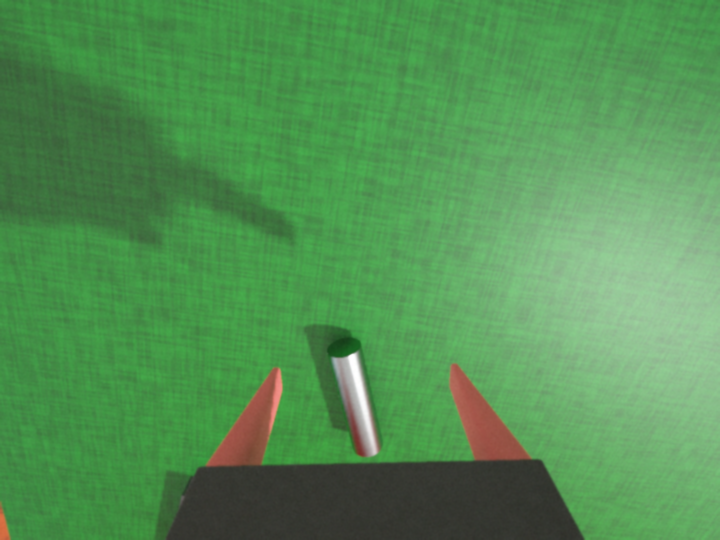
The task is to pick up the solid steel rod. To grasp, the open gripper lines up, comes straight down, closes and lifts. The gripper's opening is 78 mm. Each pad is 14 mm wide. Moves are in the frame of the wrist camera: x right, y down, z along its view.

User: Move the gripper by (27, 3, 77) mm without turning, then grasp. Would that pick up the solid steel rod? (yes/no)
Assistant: no
